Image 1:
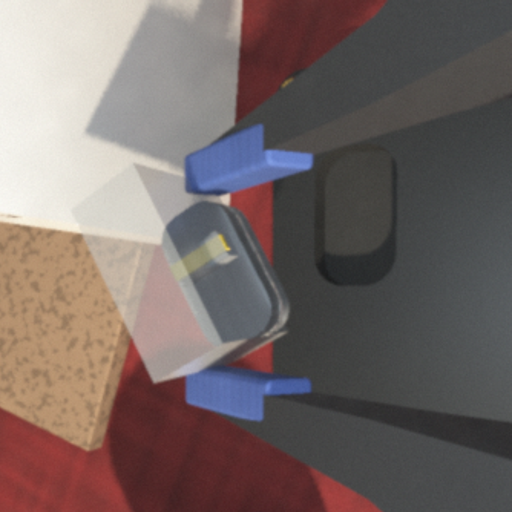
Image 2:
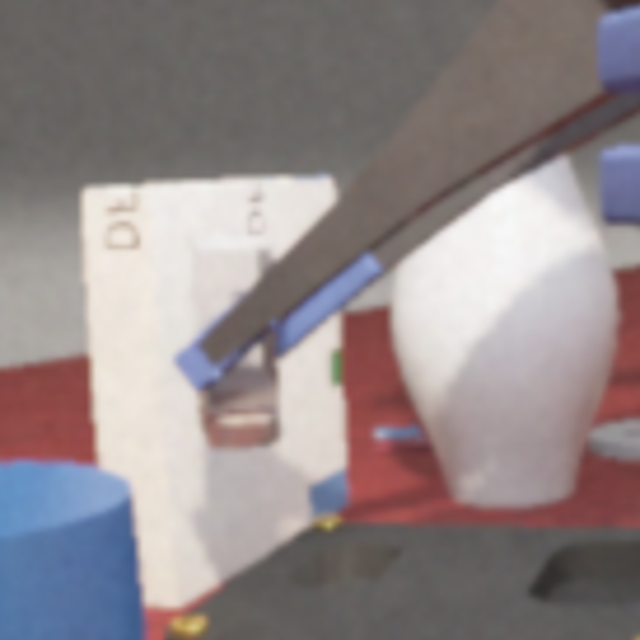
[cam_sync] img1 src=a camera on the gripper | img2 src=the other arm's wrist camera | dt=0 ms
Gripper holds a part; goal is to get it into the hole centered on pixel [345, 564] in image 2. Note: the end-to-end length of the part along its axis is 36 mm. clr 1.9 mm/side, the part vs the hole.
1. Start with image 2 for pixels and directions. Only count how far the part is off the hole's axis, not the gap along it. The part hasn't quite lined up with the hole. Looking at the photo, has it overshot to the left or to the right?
It has overshot to the left.
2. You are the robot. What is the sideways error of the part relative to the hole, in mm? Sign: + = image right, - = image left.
-19.1 mm
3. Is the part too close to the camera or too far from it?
Too close
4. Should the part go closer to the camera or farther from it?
Farther
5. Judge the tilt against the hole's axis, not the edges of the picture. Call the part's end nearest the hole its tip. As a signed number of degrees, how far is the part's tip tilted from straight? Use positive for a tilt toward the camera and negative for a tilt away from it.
-2°
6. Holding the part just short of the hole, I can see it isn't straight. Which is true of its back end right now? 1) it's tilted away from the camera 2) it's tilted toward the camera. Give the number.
2
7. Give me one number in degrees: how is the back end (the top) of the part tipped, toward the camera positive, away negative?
+2°
